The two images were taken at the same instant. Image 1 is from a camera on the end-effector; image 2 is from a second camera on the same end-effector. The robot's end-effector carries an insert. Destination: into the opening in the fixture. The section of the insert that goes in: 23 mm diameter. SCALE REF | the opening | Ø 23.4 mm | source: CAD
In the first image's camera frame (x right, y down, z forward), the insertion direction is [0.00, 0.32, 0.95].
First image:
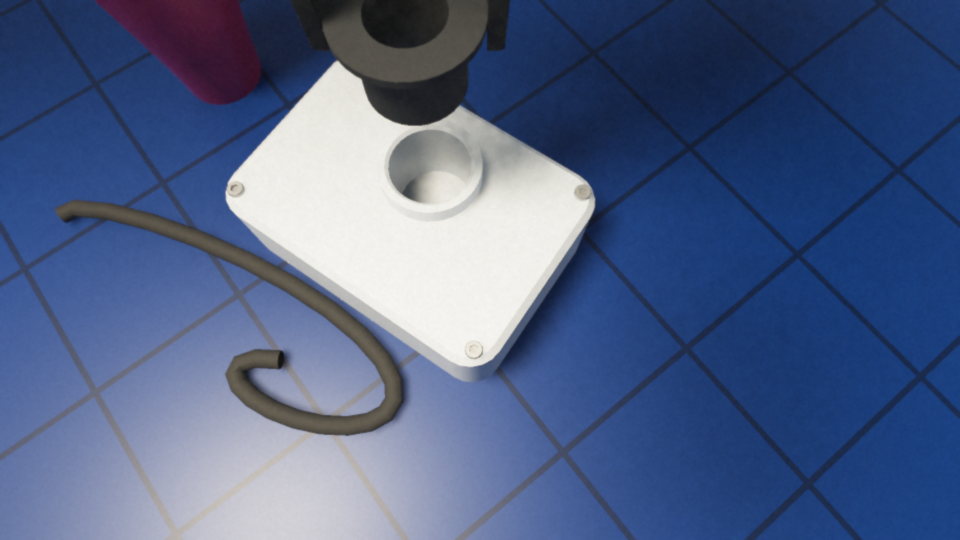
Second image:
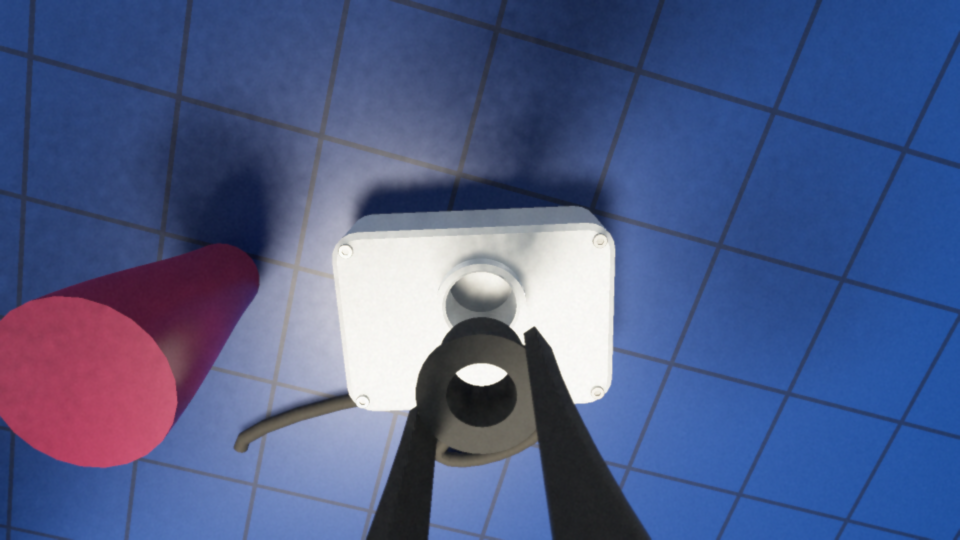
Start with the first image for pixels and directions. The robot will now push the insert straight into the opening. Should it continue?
Yes. It's lined up and straight, so slide it straight in.
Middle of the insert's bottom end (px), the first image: (416, 80)
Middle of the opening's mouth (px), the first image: (429, 164)
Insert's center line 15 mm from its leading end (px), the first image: (408, 33)
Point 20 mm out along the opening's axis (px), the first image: (423, 124)
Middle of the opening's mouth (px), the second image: (481, 307)
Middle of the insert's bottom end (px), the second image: (481, 357)
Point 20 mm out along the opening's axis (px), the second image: (481, 331)
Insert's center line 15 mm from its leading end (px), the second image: (481, 384)
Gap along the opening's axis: 37 mm
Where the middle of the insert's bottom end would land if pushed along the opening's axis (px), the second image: (481, 307)
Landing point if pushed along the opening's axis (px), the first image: (430, 164)
